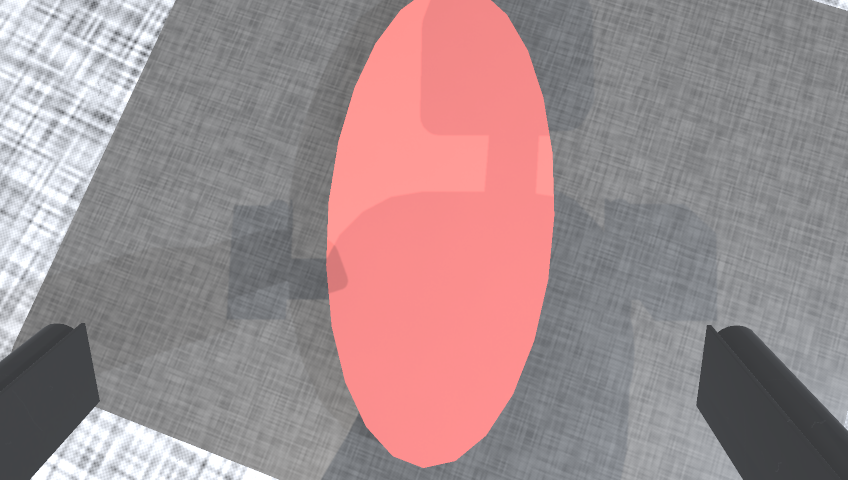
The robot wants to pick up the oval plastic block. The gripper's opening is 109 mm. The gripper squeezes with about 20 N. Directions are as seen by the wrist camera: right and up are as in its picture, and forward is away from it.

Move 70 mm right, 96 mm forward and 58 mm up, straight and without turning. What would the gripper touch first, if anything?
Nothing
